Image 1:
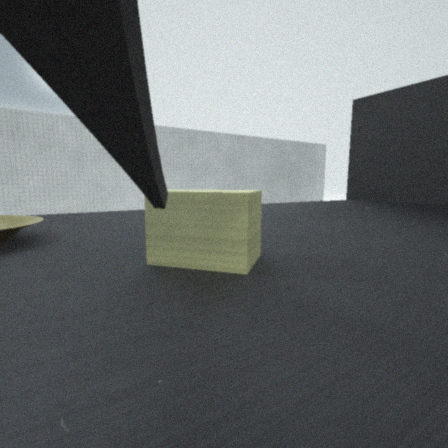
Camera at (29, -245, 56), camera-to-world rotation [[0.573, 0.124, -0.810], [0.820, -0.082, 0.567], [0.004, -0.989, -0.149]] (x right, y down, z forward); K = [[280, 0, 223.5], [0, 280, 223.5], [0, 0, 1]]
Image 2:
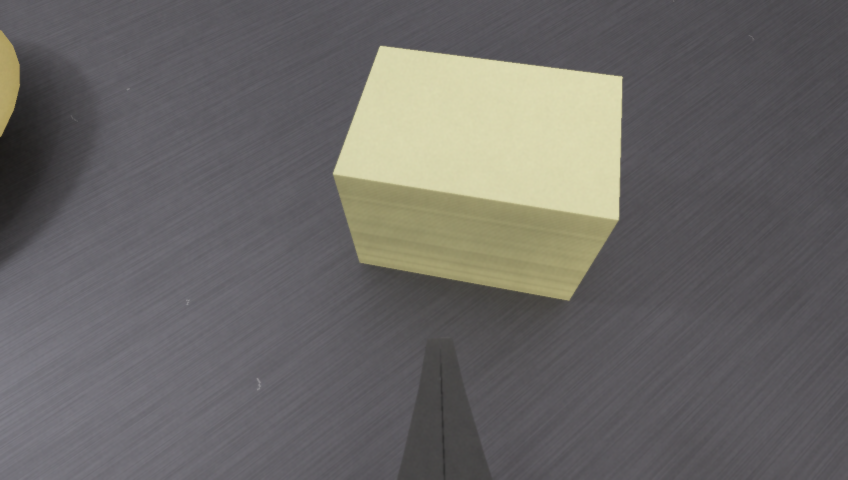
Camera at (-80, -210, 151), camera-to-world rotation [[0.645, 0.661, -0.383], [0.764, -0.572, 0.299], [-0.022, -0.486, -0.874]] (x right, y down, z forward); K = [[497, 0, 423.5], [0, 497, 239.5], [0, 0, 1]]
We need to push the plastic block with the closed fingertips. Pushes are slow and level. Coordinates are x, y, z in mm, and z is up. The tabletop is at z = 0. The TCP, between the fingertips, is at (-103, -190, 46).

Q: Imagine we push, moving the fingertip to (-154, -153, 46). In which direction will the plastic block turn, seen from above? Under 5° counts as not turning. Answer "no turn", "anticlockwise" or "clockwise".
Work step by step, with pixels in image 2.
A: The push goes from (439, 351) to (418, 128).
In image 2, it goes mostly up.
The center of mass is at (478, 178). Projected to the push's height, it's at (484, 133).
The push's line passes left of the center of mass.
Pushing up, left of the center of mass, turns it clockwise.
Answer: clockwise

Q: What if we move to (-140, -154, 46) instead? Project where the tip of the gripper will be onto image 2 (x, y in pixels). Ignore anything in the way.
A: (449, 161)

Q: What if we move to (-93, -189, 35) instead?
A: (470, 394)

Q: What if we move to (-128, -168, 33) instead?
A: (440, 246)
